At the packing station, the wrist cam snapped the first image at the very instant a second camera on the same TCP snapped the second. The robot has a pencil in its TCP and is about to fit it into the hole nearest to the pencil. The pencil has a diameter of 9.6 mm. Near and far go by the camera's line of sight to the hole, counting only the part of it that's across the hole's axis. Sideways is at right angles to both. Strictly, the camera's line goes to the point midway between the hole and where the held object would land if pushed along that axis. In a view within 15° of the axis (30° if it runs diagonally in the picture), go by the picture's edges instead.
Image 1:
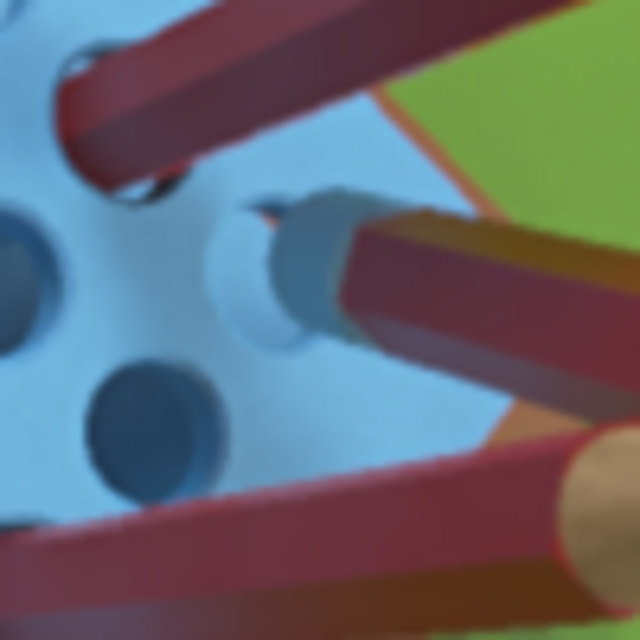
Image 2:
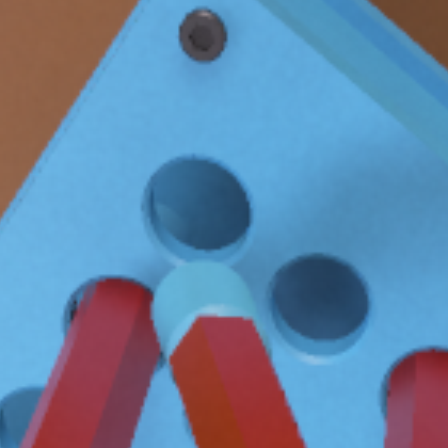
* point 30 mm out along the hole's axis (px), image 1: (498, 205)
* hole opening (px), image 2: (199, 215)
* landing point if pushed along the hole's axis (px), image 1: (232, 290)
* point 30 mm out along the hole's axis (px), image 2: (162, 330)
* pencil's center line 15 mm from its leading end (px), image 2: (226, 377)
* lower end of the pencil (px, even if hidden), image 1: (329, 260)
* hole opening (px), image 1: (279, 274)
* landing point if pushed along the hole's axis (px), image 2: (216, 252)
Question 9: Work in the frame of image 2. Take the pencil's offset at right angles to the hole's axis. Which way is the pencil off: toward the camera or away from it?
Away from the camera, 2.9 mm.
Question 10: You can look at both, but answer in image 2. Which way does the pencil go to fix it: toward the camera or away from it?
Toward the camera, 2.9 mm.
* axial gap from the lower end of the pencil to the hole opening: 1.47 cm
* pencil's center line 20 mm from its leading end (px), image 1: (461, 296)
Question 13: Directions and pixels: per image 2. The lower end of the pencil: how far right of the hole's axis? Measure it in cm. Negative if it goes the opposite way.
0.27
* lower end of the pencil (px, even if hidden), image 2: (201, 306)
